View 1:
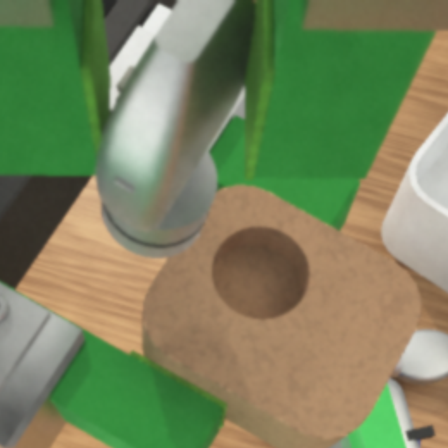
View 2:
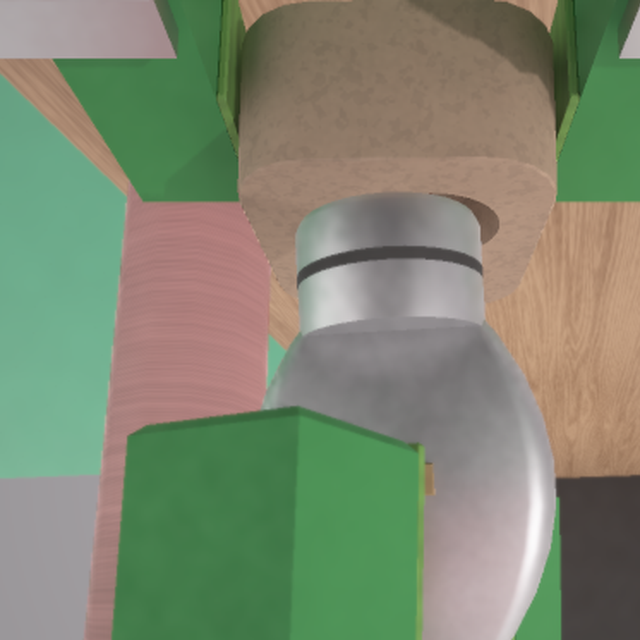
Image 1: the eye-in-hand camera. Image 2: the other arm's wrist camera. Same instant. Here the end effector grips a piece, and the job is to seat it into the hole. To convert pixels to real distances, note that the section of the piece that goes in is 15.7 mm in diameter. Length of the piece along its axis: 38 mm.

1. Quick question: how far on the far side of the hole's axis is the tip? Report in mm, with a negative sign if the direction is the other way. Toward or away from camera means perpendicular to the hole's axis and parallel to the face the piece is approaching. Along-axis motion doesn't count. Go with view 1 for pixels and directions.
2.1
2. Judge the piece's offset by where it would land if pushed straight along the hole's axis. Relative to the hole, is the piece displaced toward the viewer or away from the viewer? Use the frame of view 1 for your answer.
Away from the viewer
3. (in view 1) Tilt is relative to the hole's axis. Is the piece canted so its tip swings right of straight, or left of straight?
Left
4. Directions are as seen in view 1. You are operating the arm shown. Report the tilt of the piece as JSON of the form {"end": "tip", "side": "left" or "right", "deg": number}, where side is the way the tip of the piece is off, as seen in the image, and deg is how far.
{"end": "tip", "side": "left", "deg": 6}
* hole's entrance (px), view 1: (260, 272)
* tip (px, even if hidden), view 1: (152, 211)
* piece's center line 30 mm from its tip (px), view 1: (186, 69)
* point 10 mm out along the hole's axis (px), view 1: (272, 243)
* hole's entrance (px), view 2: (428, 228)
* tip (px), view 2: (387, 228)
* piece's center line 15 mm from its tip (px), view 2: (396, 403)
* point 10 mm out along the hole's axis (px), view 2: (428, 315)
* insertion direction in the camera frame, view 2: [0.00, -0.99, 0.12]
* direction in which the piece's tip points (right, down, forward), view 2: [-0.05, -1.00, 0.02]
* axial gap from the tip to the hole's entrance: 8.4 mm
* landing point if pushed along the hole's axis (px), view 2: (387, 135)
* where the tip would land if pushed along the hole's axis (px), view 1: (152, 238)
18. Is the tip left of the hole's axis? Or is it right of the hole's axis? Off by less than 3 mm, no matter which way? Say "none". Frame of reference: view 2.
left
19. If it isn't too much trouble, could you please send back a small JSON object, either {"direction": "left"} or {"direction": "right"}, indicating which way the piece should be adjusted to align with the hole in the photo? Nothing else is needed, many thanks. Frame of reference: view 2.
{"direction": "right"}
